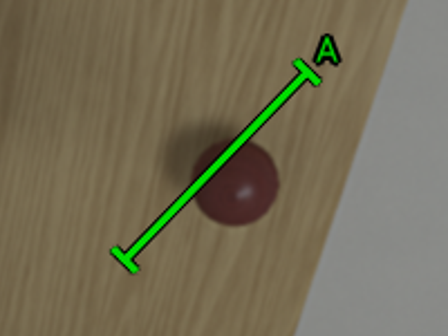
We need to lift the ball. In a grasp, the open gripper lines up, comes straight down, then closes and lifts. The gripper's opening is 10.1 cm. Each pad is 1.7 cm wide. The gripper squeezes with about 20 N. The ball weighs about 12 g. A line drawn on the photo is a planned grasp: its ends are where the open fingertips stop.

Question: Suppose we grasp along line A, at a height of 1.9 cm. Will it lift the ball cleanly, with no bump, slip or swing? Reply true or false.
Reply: true
